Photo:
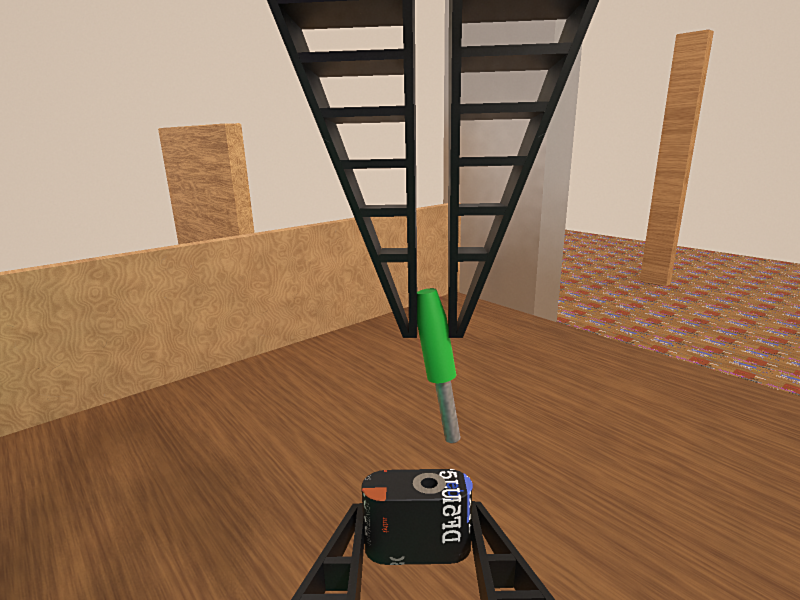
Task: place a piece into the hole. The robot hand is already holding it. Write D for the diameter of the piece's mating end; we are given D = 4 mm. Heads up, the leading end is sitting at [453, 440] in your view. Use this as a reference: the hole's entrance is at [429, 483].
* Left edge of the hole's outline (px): [420, 482]
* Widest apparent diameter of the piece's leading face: 11 px
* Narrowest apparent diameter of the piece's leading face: 6 px
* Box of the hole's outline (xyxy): [420, 477, 437, 488]
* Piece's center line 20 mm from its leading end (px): [440, 369]
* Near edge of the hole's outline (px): [429, 488]
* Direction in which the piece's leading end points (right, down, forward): [0.18, 0.95, 0.26]
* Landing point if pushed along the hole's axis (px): [452, 476]
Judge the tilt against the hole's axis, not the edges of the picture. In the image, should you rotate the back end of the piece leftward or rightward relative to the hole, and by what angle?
Rightward, 9°
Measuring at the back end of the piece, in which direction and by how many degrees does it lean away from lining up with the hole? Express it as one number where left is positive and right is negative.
+9°
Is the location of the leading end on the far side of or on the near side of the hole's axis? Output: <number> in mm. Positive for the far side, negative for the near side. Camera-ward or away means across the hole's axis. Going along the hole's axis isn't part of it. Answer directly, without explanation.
3.2
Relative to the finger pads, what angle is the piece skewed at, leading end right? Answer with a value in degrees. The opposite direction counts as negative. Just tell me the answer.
9
